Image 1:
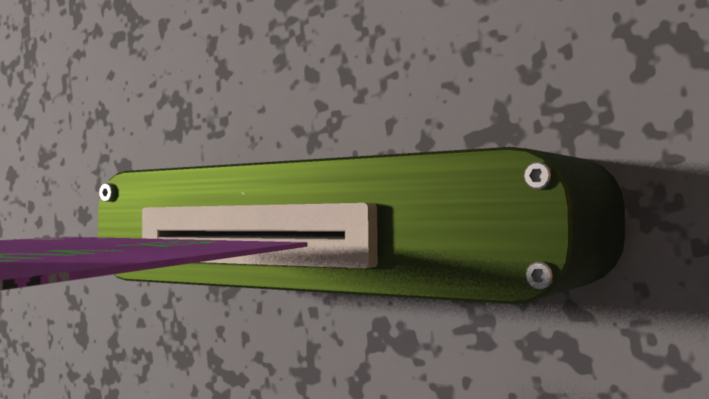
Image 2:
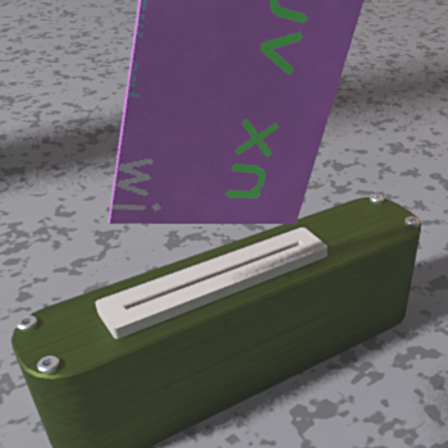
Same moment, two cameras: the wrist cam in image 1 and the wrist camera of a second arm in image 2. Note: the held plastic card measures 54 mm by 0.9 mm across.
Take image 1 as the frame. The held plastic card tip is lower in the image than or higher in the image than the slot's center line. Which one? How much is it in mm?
Lower, 1 mm

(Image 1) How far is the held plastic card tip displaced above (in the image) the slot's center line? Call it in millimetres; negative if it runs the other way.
-1

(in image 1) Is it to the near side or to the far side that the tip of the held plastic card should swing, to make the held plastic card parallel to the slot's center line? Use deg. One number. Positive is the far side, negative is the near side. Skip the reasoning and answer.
-18

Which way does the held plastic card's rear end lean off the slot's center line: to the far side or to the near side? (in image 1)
Near side

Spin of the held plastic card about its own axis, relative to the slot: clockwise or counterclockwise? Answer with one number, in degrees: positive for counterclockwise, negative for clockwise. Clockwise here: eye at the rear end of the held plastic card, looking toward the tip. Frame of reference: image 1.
-1

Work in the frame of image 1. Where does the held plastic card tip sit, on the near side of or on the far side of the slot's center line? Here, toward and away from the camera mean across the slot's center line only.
Far side

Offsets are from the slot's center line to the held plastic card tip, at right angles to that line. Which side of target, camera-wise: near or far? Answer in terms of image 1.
Far.
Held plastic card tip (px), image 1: [182, 241]
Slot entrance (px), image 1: [242, 234]
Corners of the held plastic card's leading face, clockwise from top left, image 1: [74, 236], [301, 241], [301, 246], [74, 240]
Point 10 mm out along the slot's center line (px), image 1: [210, 236]
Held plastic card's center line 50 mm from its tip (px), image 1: [8, 255]
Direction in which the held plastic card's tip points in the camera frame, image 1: [0.26, 0.02, 0.96]
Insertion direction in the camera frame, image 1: [0.55, 0.01, 0.83]
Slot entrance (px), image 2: [219, 272]
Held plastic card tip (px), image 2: [212, 223]
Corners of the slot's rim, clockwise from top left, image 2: [126, 304], [296, 241], [299, 244], [128, 308]
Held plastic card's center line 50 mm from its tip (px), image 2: [260, 14]
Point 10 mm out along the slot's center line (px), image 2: [216, 242]
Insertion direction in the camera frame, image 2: [-0.02, 0.77, 0.64]
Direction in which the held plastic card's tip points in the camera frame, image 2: [-0.27, 0.84, 0.47]
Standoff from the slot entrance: 17 mm
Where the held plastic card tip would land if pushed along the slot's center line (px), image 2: [216, 275]
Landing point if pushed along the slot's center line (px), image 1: [238, 238]

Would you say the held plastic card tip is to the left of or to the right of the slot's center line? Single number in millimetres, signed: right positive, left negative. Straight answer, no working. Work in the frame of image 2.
-1

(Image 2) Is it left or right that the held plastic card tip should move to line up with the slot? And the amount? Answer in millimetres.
Right, 1 mm
